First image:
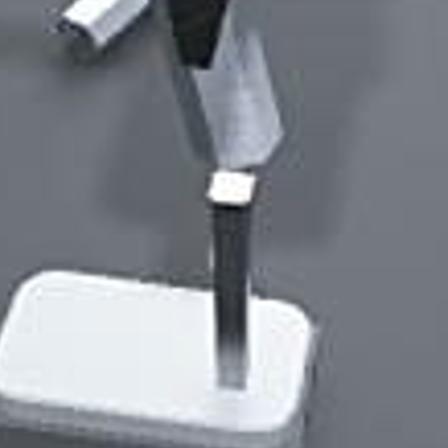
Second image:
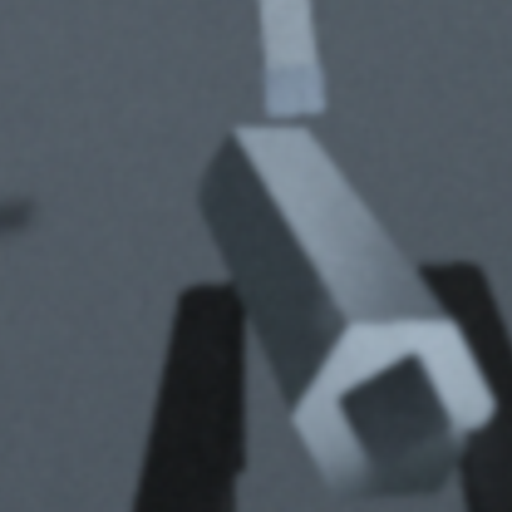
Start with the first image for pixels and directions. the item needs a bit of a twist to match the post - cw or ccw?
cw
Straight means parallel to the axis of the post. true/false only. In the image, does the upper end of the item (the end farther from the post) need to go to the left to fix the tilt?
false
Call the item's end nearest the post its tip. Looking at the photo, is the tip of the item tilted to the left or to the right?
To the right.
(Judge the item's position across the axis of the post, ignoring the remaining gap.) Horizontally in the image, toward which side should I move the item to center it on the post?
The left.
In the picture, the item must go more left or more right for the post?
More left
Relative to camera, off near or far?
Near
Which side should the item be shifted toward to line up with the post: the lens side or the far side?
the far side
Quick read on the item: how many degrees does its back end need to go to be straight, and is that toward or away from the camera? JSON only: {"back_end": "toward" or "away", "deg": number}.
{"back_end": "toward", "deg": 13.5}
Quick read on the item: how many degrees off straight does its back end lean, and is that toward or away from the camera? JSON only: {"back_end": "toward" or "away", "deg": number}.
{"back_end": "away", "deg": 13.5}
